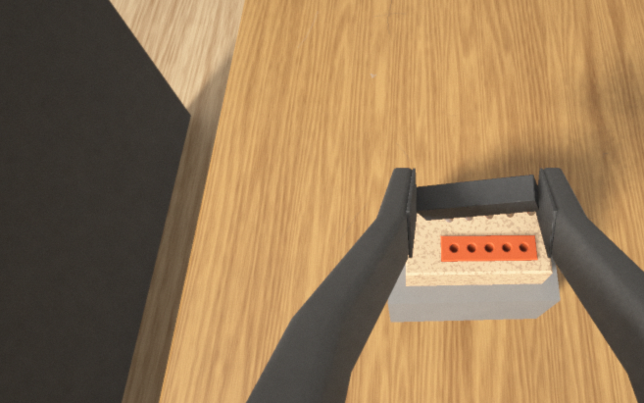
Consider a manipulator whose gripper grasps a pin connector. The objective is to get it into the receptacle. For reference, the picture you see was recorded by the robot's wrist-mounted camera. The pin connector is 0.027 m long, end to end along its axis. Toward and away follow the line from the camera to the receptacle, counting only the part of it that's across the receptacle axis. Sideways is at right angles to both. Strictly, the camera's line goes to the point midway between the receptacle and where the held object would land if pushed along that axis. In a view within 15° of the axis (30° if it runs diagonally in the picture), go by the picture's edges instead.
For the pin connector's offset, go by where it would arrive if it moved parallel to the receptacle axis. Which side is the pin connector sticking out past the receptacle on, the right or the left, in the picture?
left
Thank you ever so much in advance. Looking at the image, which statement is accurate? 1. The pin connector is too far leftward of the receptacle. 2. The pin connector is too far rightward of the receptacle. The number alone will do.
1
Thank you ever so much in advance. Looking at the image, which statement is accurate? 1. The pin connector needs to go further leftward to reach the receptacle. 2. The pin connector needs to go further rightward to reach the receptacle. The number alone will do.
2
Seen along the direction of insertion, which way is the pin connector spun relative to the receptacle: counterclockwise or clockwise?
It's spun clockwise.
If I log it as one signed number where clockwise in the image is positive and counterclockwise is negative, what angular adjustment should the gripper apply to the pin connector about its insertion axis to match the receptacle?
-2.7°
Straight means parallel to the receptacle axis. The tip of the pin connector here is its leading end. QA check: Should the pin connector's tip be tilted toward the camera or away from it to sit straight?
The tip should be tilted 13.8° toward the camera.
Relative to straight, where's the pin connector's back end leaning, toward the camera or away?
It's leaning toward the camera.
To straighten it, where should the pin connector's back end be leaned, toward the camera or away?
It should be leaned away from the camera.
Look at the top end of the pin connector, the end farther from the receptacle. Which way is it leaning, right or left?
Left
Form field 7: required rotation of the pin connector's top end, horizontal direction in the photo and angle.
Right, 17.1°
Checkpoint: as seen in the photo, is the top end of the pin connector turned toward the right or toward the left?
left
